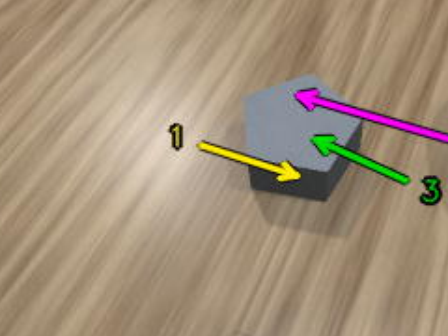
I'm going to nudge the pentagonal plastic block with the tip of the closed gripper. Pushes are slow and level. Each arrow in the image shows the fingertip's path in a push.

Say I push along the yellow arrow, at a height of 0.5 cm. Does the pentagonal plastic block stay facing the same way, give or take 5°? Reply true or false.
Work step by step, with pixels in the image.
The push goes from [201, 145] to [296, 175].
In the image, it goes mostly right.
The center of mass is at [298, 137]. Projected to the push's height, it's at [299, 144].
The push's line passes below the center of mass.
Pushing right, below the center of mass, turns it counterclockwise.
Answer: false
